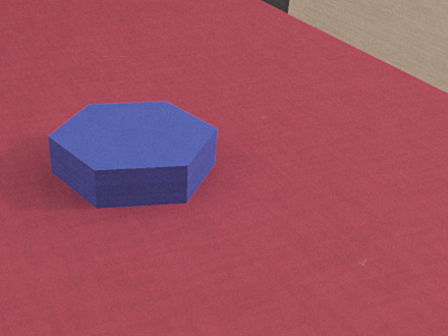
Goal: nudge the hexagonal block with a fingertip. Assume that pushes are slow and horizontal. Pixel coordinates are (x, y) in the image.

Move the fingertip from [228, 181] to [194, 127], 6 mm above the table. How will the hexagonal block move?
It slides, and turns counterclockwise by about 30° (seen from above).
